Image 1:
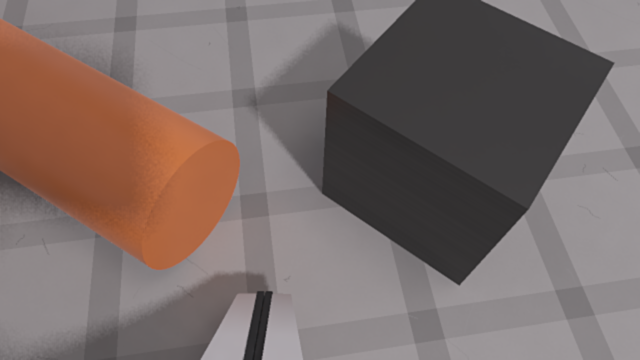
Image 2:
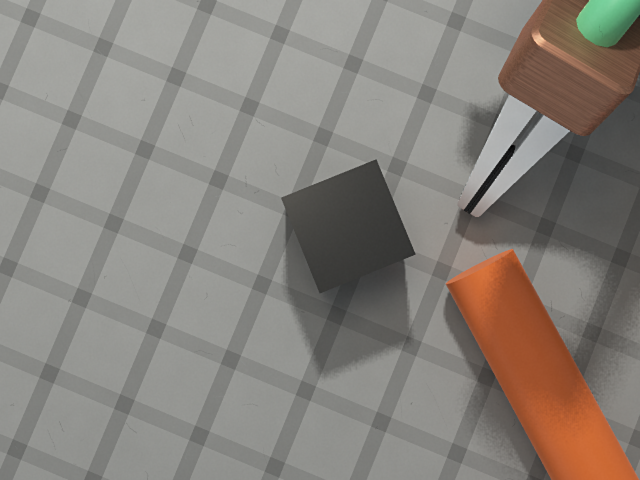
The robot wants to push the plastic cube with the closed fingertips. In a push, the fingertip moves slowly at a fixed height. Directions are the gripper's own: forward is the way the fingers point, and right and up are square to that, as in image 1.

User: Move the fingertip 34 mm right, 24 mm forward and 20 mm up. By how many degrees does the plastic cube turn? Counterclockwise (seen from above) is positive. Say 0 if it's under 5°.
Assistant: 0
